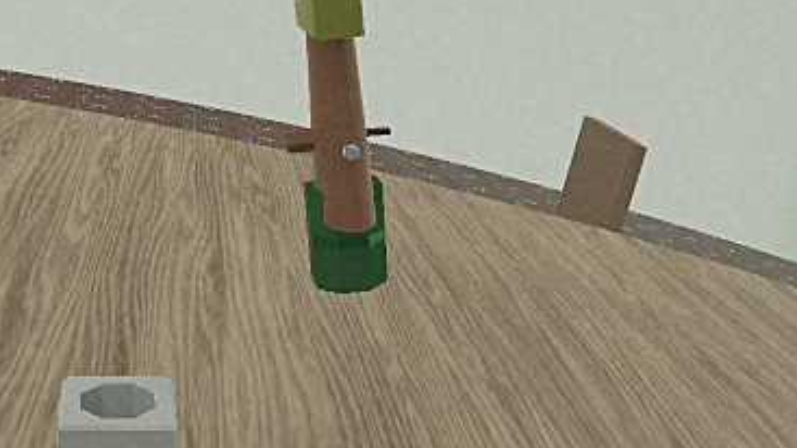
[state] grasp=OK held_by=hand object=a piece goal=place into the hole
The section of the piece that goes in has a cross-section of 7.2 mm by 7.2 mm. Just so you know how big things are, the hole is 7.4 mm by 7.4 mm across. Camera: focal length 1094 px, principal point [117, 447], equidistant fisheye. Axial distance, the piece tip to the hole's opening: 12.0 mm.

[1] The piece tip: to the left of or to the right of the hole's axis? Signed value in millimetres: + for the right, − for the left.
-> 22.4
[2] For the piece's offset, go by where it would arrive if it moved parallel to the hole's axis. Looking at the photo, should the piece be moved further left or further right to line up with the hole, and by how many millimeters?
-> Further left, 22.4 mm
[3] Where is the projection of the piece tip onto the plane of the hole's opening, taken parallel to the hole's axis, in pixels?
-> [338, 389]
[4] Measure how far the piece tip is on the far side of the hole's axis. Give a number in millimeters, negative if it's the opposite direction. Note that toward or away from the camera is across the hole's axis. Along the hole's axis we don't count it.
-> 5.0
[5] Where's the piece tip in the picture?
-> [349, 280]
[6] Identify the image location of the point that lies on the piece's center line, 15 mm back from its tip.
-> [338, 131]
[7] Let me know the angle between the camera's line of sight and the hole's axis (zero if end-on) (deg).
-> 63
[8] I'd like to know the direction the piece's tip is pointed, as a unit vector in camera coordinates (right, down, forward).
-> [0.14, 0.87, 0.47]
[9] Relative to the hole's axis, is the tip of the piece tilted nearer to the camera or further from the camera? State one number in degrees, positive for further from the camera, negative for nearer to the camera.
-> 0
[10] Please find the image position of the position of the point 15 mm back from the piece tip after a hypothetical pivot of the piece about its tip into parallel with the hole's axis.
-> [361, 131]
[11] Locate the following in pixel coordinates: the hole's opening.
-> [117, 399]
